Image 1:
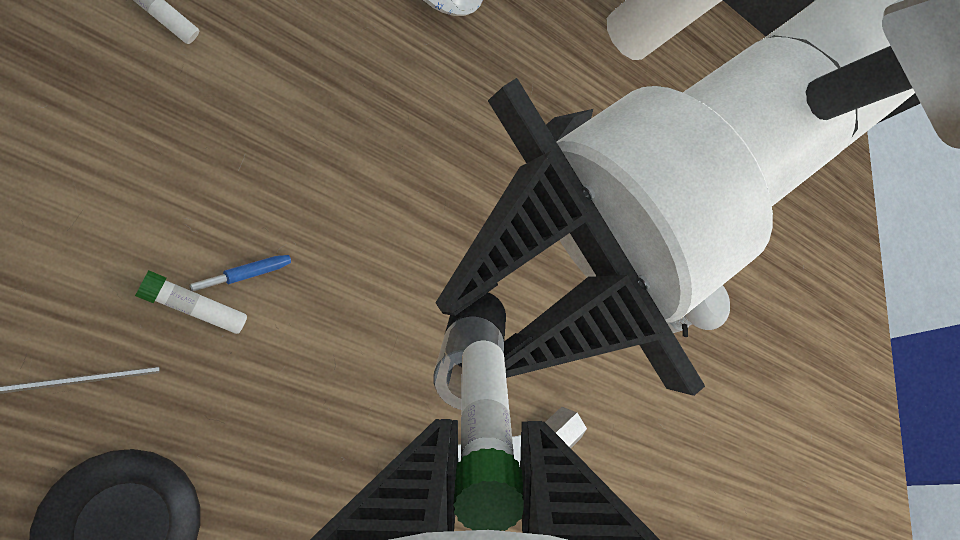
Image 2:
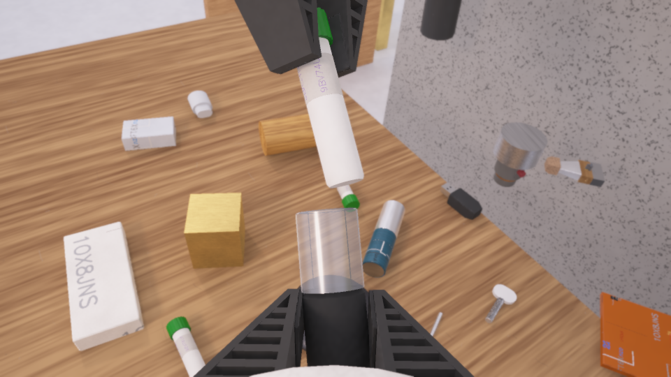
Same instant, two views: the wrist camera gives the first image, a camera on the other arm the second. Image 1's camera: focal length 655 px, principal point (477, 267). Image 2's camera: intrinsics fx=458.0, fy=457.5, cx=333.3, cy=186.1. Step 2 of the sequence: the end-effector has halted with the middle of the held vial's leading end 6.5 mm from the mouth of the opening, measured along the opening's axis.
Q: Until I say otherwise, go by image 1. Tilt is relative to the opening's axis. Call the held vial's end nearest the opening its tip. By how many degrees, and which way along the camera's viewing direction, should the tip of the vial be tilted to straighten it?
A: 7° away from the camera
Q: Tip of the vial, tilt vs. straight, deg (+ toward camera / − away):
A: 7°
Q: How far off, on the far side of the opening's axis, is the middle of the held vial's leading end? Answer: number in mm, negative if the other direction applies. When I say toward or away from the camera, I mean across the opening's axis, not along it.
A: -11
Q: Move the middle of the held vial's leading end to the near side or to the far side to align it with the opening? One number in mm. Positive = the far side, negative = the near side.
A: 11
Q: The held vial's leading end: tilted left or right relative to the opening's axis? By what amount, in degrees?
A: left, 6 degrees
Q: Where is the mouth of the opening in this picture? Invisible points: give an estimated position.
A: (467, 381)
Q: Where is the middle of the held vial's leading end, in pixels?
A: (482, 356)
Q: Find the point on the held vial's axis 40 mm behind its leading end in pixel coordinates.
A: (488, 472)
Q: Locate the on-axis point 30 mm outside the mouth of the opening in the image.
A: (455, 446)
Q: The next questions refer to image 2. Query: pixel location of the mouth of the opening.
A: (326, 211)
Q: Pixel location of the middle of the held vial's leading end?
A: (346, 183)
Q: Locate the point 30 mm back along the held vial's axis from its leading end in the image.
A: (319, 80)
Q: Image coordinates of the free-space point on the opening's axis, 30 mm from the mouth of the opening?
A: (317, 111)
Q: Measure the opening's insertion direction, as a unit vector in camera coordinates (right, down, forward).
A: [0.09, 0.99, -0.11]
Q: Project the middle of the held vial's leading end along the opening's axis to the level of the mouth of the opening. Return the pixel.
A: (348, 207)
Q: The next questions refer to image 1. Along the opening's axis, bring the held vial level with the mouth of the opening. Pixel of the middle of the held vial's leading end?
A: (484, 345)
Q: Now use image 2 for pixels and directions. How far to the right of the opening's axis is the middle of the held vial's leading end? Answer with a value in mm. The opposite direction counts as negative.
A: 6
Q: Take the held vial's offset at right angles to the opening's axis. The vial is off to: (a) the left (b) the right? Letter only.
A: b
